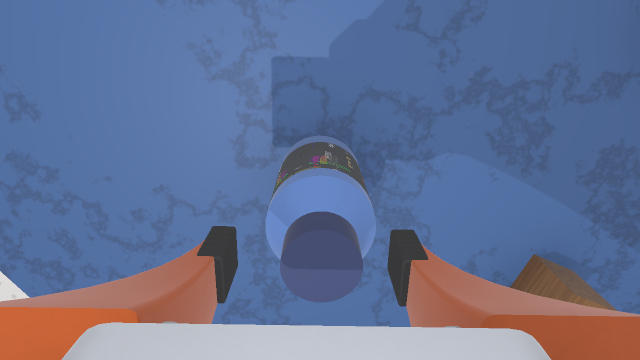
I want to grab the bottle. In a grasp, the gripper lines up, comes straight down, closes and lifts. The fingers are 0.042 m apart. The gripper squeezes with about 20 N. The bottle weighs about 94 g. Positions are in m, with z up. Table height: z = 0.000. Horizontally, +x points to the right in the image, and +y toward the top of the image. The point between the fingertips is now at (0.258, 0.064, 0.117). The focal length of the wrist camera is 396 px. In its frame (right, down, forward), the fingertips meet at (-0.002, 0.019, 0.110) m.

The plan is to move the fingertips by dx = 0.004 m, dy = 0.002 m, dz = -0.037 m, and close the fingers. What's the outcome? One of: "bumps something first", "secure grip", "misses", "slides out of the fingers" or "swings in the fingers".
slides out of the fingers

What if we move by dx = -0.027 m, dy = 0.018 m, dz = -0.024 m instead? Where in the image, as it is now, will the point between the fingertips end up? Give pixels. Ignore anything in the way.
(230, 160)

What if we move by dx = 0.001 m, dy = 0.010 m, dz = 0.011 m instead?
(318, 232)

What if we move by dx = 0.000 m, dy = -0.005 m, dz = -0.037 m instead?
(314, 211)
